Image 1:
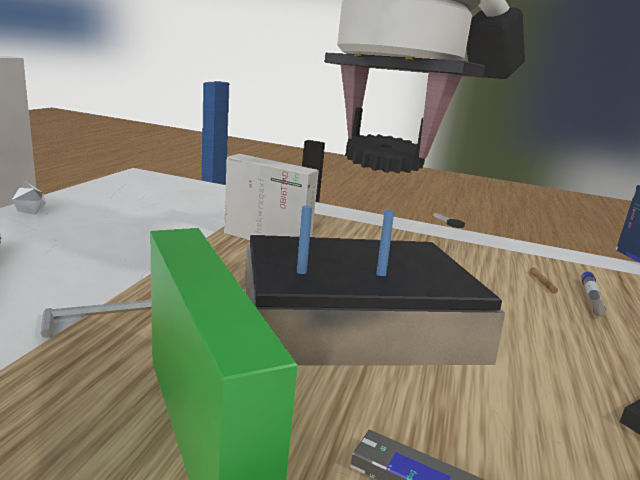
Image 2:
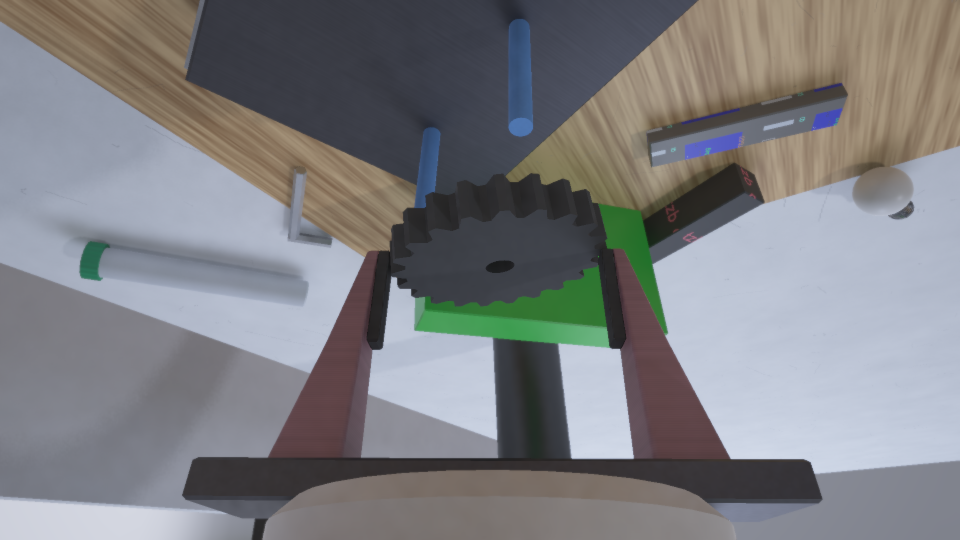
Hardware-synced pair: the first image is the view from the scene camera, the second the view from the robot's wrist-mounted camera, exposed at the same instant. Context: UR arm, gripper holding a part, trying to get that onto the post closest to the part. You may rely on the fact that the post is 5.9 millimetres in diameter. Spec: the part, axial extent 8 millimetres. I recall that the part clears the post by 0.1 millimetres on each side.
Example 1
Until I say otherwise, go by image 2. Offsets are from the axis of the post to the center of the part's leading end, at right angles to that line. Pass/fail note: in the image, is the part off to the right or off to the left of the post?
Off to the left
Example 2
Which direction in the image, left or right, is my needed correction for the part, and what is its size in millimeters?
Right, 5.8 mm
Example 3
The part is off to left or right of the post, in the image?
Left
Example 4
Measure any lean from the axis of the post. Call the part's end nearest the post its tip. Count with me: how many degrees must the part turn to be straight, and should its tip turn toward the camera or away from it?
7.9 degrees, away from the camera.
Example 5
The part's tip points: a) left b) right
a
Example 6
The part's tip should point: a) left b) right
b
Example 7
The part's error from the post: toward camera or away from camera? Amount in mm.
Away from camera, 3.2 mm.
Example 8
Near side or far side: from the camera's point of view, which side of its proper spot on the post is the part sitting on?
Far side
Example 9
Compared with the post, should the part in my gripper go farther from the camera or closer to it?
It should go closer to the camera.
